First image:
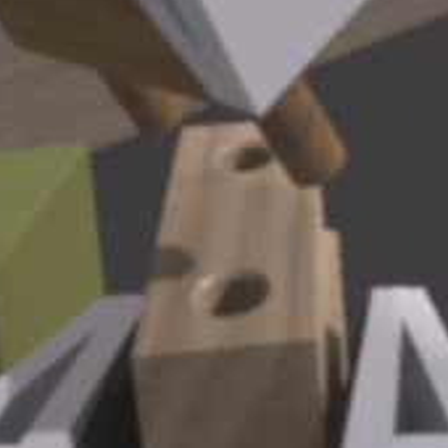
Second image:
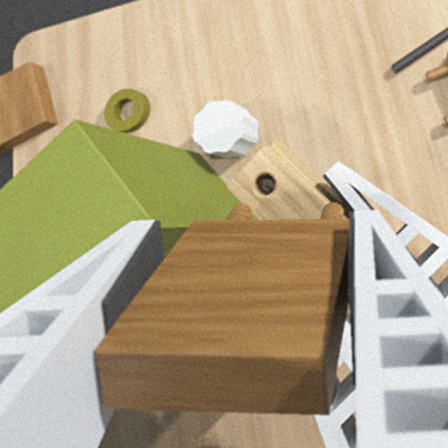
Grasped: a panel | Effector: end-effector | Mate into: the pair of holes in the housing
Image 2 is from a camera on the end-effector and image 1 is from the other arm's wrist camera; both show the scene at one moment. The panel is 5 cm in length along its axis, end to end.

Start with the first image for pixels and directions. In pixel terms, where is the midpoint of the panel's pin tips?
[237, 142]

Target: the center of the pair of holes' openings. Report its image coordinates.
[239, 216]

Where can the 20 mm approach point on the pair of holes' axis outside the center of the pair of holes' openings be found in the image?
[219, 7]

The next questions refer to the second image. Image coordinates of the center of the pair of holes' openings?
[296, 215]

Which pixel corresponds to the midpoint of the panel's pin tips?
[287, 211]

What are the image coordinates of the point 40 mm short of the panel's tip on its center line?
[231, 335]

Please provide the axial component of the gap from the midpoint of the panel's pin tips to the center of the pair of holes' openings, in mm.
6.3 mm

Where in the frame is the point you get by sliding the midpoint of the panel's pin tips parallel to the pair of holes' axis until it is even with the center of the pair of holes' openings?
[291, 209]

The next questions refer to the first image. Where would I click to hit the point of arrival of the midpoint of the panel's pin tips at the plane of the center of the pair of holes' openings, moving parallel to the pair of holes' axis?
[242, 204]

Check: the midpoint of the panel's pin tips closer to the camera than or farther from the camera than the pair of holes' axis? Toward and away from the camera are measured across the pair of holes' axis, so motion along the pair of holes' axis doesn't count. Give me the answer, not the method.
Farther

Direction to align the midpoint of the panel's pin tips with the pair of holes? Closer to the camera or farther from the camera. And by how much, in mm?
Closer, 1.9 mm

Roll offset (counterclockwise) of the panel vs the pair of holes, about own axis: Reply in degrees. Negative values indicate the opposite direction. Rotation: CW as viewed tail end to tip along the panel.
44

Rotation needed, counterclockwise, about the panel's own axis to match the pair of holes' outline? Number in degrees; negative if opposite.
-44

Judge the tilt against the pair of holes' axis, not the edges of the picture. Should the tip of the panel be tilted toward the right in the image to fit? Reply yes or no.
no

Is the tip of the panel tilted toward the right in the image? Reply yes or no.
yes

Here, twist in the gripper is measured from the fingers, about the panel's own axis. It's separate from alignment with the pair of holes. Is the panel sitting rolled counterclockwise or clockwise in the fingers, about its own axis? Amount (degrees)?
Counterclockwise, 1°

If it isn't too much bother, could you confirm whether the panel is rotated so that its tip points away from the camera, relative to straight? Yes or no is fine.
Yes

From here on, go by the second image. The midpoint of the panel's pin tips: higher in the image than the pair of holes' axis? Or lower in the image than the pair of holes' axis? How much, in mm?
Higher, 1.5 mm

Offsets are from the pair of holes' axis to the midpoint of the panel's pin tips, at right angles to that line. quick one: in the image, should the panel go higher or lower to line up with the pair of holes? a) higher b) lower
b
